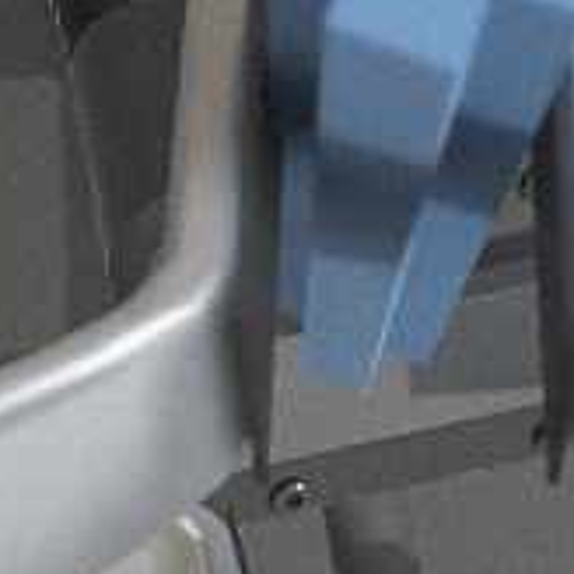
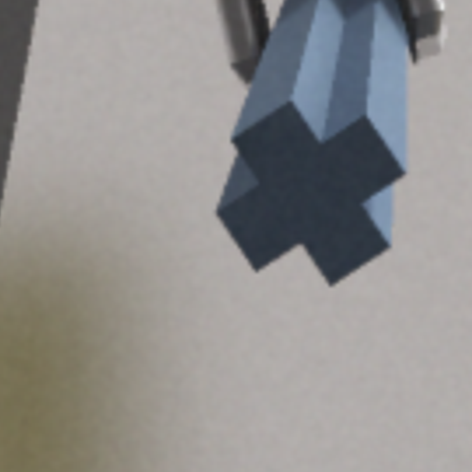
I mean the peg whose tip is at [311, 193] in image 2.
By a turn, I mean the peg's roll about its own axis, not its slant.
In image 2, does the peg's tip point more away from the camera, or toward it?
Toward

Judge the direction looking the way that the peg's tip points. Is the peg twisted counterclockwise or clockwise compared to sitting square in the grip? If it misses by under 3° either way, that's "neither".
Clockwise

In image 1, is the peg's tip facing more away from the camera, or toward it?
Away
